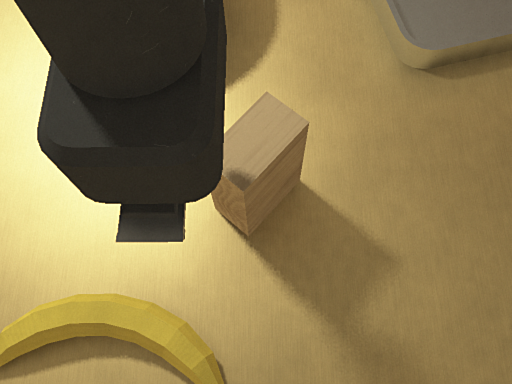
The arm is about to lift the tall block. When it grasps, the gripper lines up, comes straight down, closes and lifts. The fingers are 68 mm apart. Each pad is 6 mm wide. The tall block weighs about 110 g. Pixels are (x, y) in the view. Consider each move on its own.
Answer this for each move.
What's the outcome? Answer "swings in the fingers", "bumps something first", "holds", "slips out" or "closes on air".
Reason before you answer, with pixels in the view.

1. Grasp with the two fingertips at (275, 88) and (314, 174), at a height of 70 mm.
Way in: clear.
The fingers overlap it by 20 mm from their tips.
They meet a corner or a slope.
That's too steep for friction to hold.
Answer: slips out

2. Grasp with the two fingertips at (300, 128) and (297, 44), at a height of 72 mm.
Way in: a finger hits the tall block at (296, 121).
Answer: bumps something first

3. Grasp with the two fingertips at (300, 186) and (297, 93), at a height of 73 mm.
Way in: clear.
The fingers overlap it by 17 mm from their tips.
They meet a corner or a slope.
That's too steep for friction to hold.
Answer: slips out

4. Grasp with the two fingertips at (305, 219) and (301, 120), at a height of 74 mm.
Way in: clear.
The fingers overlap it by 17 mm from their tips.
They meet a corner or a slope.
That's too steep for friction to hold.
Answer: slips out

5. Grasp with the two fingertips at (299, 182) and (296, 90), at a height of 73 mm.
Way in: clear.
The fingers overlap it by 17 mm from their tips.
They meet a corner or a slope.
That's too steep for friction to hold.
Answer: slips out

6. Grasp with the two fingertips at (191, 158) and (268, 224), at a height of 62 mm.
Way in: clear.
The fingers overlap it by 28 mm from their tips.
Width at the pads: 34 mm
Once gripped, the pads press on it head-on.
Weight: about 110 g
Center of mass: (256, 170), 30 mm horizontally from the middle of where it's gripped
The pads can hold that.
Answer: holds

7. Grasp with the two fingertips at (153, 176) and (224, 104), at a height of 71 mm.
Way in: clear.
Between the pads: nothing. They close 19 mm to the side of it.
Answer: closes on air

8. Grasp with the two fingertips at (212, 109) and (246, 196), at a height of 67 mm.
Way in: a finger hits the tall block at (252, 182).
Answer: bumps something first
